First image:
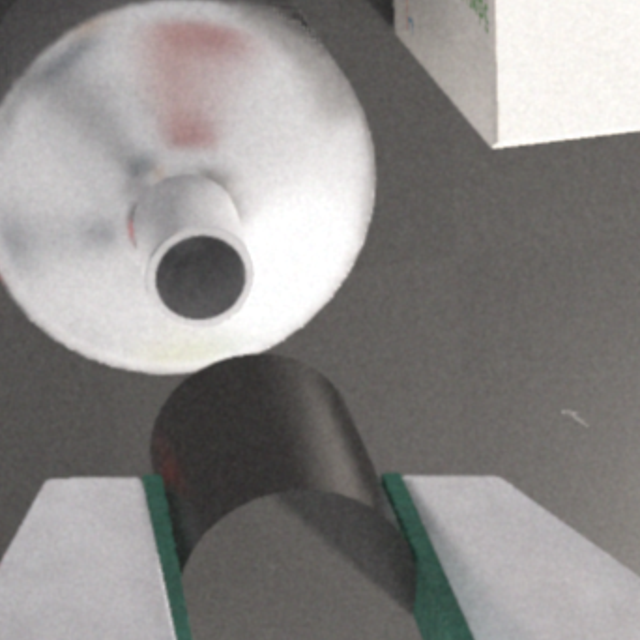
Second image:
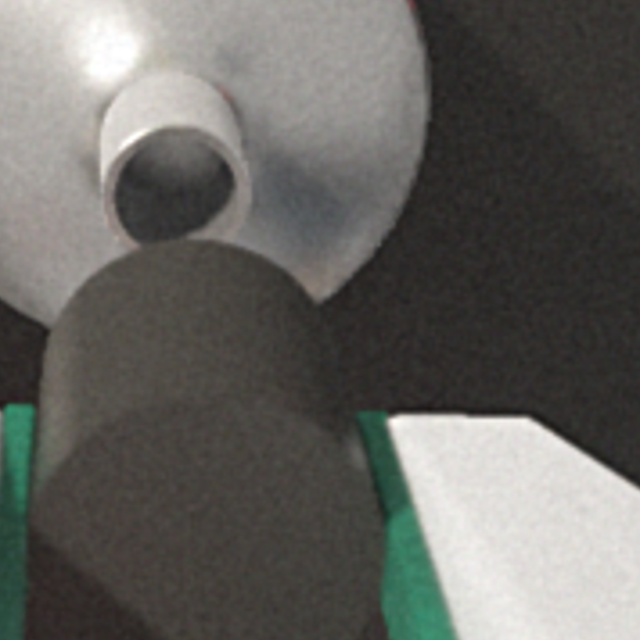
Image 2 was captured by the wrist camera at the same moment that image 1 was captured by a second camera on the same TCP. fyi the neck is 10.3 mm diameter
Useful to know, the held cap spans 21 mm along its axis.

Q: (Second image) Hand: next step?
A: It's lined up and straight, so slide it straight on.

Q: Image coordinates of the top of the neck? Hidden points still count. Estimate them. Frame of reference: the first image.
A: (200, 278)

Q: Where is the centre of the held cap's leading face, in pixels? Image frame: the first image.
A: (251, 444)

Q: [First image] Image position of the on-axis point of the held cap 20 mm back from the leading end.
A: (294, 585)

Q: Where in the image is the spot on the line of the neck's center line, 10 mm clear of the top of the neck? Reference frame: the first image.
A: (212, 320)

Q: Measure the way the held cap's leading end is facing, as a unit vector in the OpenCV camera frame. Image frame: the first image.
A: [-0.03, -0.38, 0.92]

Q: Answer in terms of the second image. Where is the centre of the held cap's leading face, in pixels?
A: (190, 376)

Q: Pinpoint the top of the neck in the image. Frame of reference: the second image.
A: (175, 197)

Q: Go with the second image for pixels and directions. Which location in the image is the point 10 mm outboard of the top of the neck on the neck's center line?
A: (180, 242)

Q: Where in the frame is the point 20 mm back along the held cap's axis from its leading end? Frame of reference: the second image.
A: (204, 547)

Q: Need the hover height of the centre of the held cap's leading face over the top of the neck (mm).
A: 33 mm

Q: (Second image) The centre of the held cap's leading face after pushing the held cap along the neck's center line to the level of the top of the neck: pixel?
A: (171, 194)

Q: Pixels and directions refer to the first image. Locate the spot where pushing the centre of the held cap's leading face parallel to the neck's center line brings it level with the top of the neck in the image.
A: (203, 279)

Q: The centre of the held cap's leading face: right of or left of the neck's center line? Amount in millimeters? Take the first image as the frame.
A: 0 mm
